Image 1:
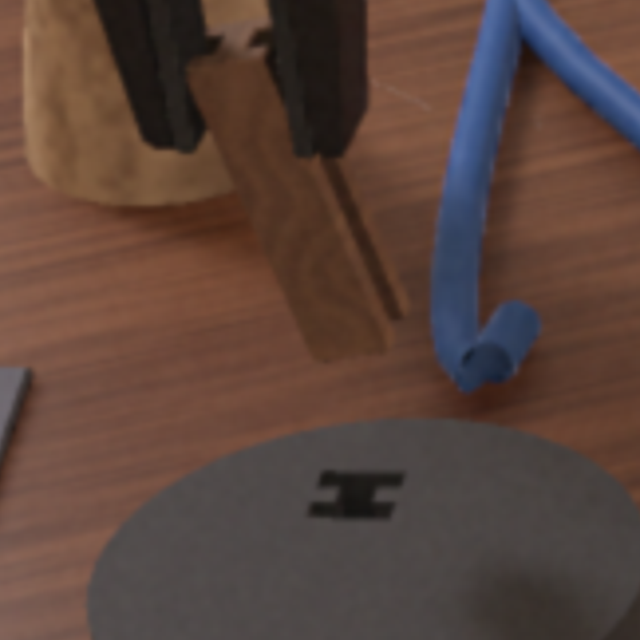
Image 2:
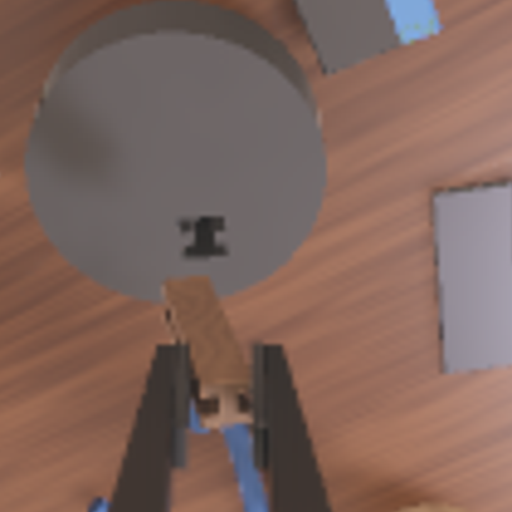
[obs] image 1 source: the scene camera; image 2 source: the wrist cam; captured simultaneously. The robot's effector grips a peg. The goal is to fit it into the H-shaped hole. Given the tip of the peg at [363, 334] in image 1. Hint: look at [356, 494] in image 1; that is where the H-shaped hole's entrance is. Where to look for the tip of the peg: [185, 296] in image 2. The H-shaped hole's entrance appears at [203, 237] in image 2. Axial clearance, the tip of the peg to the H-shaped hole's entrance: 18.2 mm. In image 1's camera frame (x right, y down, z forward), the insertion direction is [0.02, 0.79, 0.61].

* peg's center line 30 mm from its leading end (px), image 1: [246, 68]
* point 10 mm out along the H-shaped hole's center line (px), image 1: [342, 409]
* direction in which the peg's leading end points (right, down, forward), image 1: [0.24, 0.74, 0.63]
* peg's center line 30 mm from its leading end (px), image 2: [223, 393]
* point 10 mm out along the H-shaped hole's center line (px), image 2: [202, 266]
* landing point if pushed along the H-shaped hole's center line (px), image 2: [187, 242]
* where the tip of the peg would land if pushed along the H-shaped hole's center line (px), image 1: [387, 491]
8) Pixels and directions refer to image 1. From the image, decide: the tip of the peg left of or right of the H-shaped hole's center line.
right
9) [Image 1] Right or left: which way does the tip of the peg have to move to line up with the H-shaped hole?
left
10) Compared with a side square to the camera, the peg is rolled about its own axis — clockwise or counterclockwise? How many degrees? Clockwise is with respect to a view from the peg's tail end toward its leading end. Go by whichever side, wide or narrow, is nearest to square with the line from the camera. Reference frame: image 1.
clockwise, 27°
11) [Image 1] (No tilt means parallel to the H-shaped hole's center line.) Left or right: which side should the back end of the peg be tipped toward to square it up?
Right
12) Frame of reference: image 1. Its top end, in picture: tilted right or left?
left
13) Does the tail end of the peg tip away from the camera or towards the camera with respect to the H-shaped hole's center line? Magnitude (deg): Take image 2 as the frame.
towards, 4°
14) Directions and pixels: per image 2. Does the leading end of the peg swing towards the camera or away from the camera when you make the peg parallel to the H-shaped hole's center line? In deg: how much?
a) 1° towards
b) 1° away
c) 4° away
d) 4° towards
d
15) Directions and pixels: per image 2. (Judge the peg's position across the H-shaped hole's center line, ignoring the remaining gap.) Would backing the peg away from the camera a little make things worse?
Yes
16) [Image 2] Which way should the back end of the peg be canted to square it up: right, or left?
It should be canted left.
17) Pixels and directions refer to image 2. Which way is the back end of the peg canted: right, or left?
It's canted right.
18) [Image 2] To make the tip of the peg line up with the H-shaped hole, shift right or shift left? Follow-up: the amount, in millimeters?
right, 3.0 mm
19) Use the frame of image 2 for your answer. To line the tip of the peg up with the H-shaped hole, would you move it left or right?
right
